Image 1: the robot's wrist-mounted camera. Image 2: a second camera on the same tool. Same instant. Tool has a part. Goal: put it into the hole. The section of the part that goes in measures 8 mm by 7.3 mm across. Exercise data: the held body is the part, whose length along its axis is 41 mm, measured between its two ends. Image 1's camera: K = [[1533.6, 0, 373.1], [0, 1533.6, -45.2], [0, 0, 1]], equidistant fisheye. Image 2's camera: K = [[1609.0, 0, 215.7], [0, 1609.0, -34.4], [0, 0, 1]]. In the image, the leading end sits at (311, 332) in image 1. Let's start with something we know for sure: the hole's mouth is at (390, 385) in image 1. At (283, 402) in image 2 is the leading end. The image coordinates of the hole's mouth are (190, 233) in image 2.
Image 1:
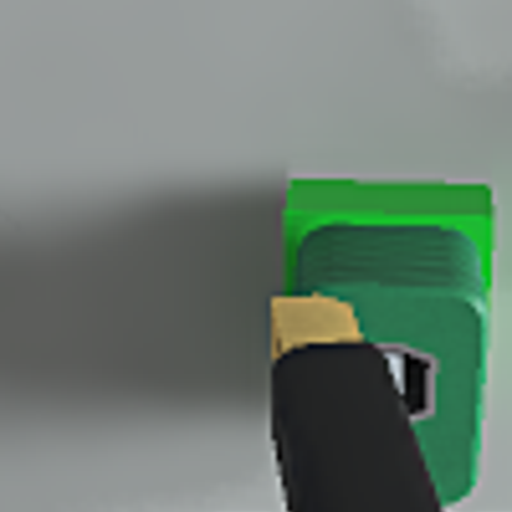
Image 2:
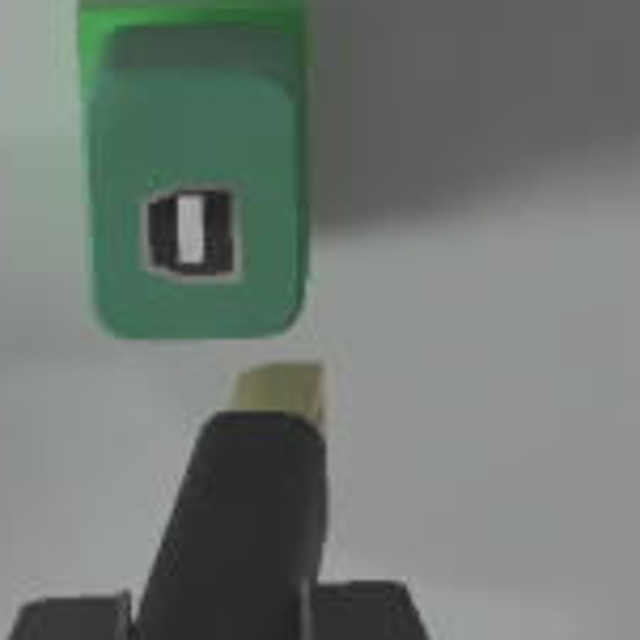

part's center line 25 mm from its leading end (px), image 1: (353, 483)
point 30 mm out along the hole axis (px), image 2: (183, 397)
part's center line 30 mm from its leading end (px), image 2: (227, 616)
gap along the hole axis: 10.5 mm
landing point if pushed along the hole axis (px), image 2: (279, 345)
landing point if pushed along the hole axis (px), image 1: (315, 282)
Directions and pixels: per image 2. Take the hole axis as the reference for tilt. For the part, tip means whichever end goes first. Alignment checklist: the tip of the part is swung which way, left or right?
right
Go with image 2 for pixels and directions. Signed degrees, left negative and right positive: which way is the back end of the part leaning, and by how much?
-9.7°
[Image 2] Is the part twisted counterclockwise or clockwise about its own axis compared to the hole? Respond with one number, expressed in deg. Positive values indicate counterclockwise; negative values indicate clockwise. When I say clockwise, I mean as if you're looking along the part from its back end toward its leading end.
1.9
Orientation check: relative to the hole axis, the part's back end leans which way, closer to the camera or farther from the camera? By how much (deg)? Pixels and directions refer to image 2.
closer, 0.7°
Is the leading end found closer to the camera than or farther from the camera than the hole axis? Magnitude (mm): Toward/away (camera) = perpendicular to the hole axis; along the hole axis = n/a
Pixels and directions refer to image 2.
farther, 11.4 mm
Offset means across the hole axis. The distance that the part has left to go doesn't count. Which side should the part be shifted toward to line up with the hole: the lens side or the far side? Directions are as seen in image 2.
the lens side
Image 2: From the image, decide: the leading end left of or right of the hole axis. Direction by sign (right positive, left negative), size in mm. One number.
7.9
